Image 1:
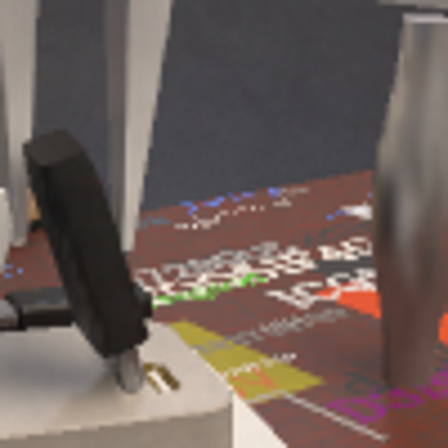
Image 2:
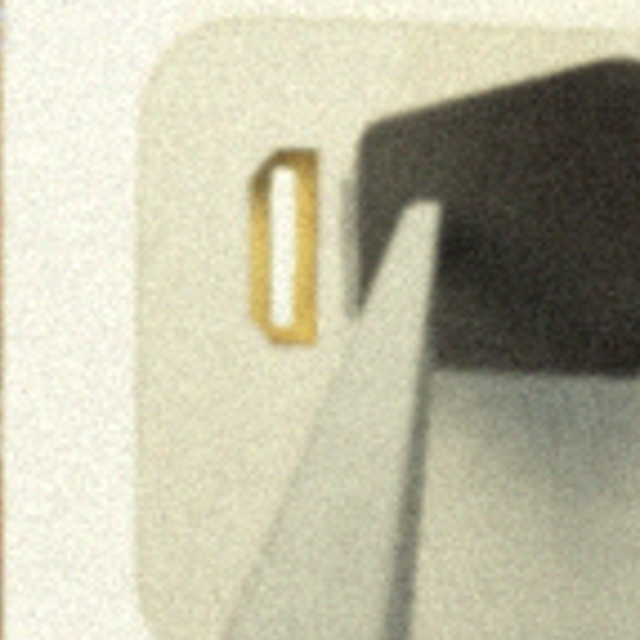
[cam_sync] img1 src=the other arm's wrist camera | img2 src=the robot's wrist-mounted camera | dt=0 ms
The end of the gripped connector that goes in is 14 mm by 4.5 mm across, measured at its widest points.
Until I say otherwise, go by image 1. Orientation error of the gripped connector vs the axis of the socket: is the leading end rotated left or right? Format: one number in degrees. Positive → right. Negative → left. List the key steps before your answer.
Leading end at (127, 375)
30 mm back along its center line: (79, 229)
If it were straight, that would be at (128, 214)
The difference has a component of 47.6 px left
At about 5.91 px/mm, that's 47.6 / 5.91 = 8.1 mm
Its tail end leans asin(8.1 / 30) = 16° that way, so its leading end points right
Answer: 16
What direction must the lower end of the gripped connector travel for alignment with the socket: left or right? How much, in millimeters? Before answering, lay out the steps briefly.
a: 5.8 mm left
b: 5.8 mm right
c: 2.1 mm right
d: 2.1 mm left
Leading end at (127, 375), socket at (159, 377)
Gap along the axis ≈ 1.1 mm
Pushed straight in, it lands at (127, 381)
Its miss has a component of 32.6 px left
Scale that way ≈ 5.6 px/mm
Offset = 32.6 / 5.6 = 5.8 mm
Answer: b
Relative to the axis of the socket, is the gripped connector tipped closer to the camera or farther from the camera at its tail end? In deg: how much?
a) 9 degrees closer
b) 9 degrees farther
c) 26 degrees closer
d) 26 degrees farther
a
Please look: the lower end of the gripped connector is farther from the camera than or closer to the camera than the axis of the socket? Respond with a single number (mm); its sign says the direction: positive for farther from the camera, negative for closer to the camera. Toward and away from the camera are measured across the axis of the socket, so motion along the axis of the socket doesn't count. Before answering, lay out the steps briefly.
Leading end at (127, 375), socket at (159, 377)
Gap along the axis ≈ 1.1 mm
Pushed straight in, it lands at (127, 381)
Its miss has a component of 3.7 px closer to the camera
Scale that way ≈ 2.05 px/mm
Offset = 3.7 / 2.05 = 1.8 mm
Answer: -1.8
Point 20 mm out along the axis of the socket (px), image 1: (161, 272)
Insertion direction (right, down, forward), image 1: [-0.06, 0.95, 0.30]
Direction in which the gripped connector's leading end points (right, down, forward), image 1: [0.19, 0.87, 0.47]
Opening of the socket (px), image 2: (283, 247)
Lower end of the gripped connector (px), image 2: (368, 248)
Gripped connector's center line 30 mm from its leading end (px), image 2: (566, 227)
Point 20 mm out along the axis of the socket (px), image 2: (298, 253)
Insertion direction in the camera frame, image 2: [-0.20, -0.05, 0.98]
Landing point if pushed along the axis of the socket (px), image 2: (367, 248)
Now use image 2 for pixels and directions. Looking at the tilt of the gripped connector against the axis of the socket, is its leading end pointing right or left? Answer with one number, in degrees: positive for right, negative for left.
-17
